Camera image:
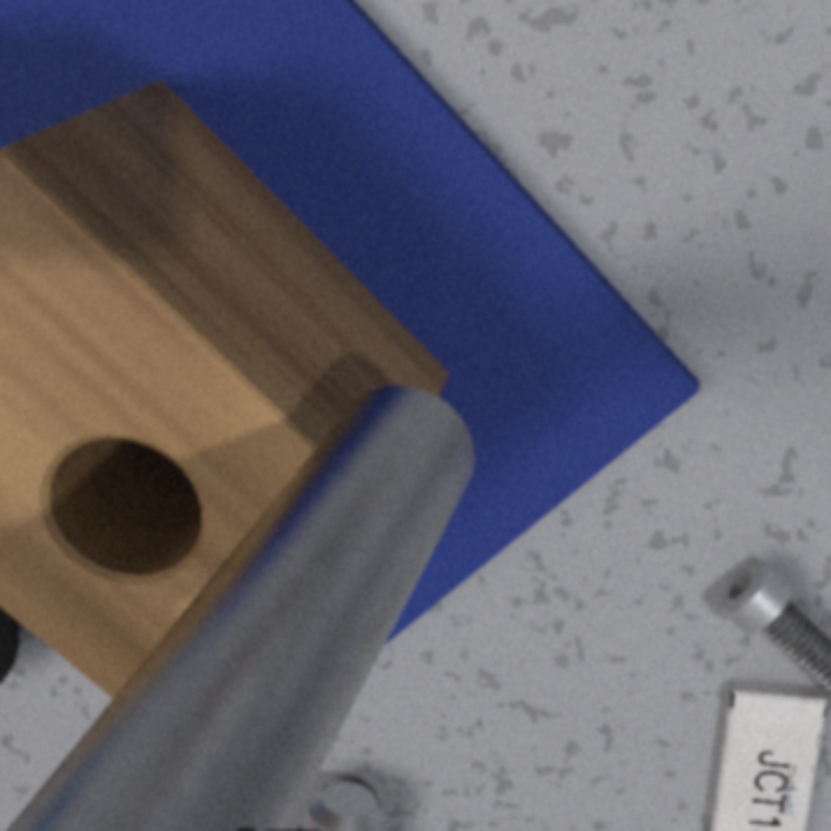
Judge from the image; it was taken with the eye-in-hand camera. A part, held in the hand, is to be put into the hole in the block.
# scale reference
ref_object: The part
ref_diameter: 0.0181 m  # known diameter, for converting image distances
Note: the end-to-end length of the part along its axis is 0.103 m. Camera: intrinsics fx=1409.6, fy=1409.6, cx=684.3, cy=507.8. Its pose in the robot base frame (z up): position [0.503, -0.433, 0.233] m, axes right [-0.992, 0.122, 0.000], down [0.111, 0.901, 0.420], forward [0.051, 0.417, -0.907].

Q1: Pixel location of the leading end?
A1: (405, 451)
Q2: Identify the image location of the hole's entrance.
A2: (123, 511)
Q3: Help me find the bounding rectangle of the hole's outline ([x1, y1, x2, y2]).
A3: [46, 441, 200, 578]
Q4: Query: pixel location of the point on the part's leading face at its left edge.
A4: (336, 449)
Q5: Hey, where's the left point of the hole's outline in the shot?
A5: (48, 511)
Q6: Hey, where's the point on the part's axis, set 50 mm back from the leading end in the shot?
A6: (277, 647)
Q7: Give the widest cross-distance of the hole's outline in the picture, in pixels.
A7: 159 px
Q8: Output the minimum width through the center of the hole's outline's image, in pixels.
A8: 129 px
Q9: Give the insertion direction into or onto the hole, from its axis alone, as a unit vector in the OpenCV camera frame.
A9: [0.00, -0.42, 0.91]
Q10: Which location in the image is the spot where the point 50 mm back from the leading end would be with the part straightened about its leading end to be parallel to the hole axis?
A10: (312, 649)
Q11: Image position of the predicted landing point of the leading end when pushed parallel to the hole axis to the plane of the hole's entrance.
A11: (409, 442)
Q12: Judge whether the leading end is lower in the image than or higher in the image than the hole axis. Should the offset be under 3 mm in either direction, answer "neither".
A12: Higher
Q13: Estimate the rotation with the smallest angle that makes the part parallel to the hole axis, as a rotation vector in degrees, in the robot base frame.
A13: [-1, -4, 0]
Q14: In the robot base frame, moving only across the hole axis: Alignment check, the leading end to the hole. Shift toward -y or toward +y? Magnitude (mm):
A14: +y, 5 mm
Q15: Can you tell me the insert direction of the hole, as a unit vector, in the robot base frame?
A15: [0.00, 0.00, -1.00]
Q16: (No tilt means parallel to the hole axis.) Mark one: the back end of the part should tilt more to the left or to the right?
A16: right
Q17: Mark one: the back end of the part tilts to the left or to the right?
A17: left
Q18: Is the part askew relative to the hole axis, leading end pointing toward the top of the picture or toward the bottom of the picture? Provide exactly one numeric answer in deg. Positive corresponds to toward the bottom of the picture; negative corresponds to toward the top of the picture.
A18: 0
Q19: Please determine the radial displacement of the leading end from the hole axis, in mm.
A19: 40 mm
